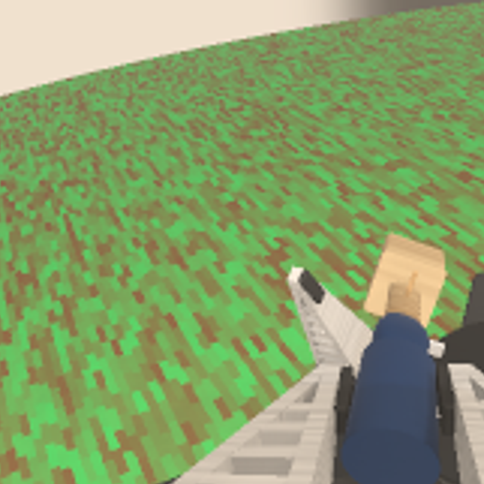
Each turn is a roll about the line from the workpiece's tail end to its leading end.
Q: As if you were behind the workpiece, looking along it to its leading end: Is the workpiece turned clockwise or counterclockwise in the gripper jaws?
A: Clockwise
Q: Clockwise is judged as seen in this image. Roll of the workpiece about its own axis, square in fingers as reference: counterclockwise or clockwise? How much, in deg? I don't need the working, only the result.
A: 20° clockwise
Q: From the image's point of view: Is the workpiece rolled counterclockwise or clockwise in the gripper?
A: Clockwise
